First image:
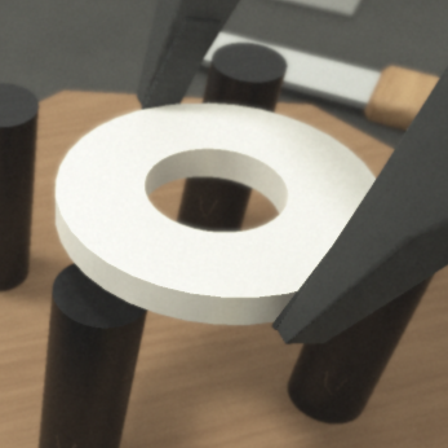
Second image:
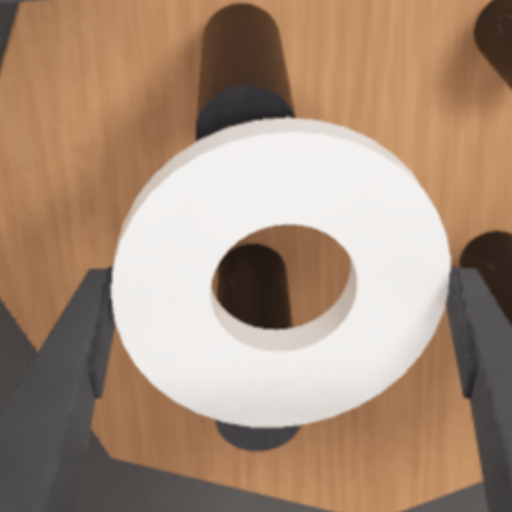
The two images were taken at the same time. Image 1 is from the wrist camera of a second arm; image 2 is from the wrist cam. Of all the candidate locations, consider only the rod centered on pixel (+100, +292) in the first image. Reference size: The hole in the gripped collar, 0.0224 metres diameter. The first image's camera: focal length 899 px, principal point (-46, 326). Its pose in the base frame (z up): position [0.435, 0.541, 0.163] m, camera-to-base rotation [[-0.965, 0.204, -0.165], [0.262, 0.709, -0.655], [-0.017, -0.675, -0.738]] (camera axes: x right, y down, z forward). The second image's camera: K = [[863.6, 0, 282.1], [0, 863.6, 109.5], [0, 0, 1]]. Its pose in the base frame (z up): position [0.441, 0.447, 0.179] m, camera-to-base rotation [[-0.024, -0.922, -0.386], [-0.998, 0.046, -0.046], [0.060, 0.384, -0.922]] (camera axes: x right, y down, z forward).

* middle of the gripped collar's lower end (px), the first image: (210, 216)
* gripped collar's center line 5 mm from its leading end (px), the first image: (214, 192)
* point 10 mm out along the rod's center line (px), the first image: (107, 246)
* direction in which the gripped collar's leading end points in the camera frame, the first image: [0.06, 0.71, 0.71]
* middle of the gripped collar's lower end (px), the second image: (280, 269)
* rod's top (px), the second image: (246, 133)
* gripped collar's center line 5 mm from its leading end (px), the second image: (284, 287)
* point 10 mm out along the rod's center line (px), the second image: (248, 161)
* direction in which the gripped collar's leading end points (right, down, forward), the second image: [-0.11, -0.35, 0.93]
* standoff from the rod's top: 7.8 mm
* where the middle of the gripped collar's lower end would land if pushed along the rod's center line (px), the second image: (277, 243)
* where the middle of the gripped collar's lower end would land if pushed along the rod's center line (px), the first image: (201, 251)

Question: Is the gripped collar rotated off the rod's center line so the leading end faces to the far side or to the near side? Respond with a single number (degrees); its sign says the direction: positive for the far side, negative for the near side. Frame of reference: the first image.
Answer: -2

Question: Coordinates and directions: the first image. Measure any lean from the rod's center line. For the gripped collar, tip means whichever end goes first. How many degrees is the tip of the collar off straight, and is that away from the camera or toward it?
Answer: 2°, toward the camera

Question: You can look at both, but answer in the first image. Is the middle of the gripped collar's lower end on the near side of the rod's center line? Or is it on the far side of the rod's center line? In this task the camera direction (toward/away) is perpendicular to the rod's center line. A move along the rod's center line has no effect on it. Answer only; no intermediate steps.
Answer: far side

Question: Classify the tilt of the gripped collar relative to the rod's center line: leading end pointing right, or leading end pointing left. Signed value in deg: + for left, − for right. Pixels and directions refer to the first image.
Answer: -3

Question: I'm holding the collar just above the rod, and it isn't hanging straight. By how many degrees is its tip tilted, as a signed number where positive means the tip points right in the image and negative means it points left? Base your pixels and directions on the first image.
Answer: 3°

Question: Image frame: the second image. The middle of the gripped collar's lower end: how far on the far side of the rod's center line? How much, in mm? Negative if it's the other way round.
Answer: +20.2

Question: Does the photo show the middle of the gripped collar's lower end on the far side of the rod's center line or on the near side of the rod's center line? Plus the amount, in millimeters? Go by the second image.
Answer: 20.2 mm to the far side
